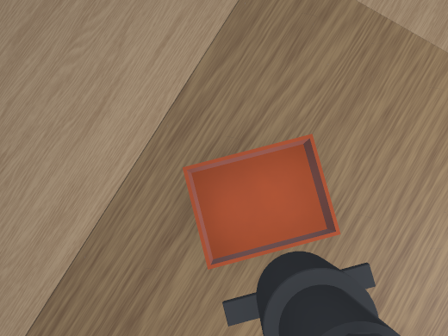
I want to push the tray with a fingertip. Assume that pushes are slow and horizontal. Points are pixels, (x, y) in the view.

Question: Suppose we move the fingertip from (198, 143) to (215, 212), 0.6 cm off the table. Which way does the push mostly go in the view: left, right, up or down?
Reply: down

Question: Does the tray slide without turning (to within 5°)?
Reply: No.
